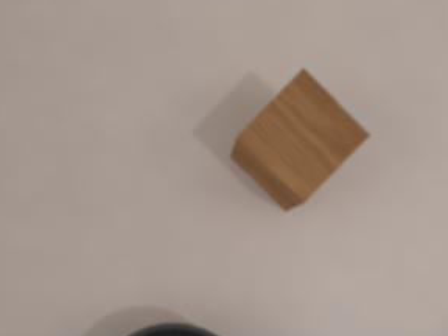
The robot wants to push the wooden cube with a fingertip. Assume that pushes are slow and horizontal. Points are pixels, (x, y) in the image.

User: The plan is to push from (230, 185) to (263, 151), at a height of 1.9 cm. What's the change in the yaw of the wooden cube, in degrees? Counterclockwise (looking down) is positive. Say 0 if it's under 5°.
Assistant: -15
